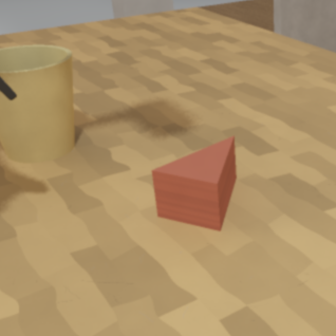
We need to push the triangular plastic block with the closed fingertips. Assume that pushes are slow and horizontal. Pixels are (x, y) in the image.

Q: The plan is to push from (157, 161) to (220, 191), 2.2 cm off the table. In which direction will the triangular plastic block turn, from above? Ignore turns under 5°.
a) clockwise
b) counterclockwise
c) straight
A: b
